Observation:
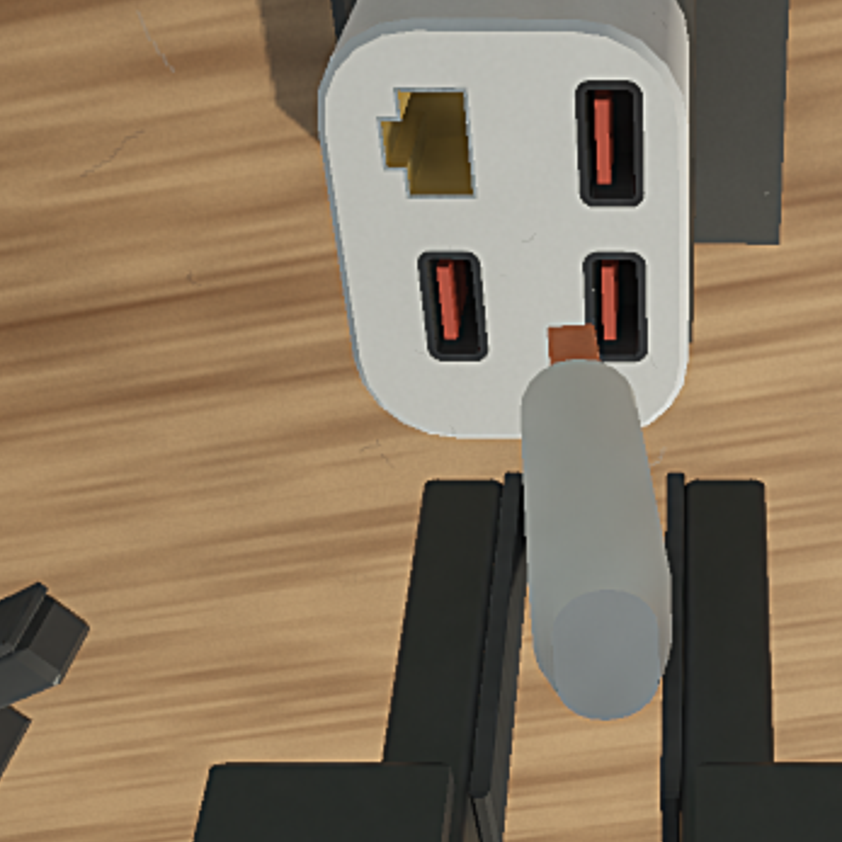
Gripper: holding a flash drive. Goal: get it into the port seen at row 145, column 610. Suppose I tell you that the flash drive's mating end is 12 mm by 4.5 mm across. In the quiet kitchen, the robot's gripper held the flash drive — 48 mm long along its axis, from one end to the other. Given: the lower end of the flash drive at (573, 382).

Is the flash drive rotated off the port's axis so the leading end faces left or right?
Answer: Left

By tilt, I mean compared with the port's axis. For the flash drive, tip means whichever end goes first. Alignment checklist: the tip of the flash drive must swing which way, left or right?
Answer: right

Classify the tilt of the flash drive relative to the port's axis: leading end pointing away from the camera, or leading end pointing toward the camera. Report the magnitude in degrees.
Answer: Away, 10°

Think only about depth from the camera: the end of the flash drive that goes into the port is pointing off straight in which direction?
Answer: Away from the camera

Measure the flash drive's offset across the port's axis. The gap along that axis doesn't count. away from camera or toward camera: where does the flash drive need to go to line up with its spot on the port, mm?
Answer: toward camera, 9.1 mm
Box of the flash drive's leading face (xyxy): [546, 323, 599, 439]
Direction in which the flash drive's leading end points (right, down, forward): [-0.12, -0.50, 0.86]
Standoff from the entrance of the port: 33.8 mm
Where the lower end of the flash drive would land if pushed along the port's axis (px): (592, 219)
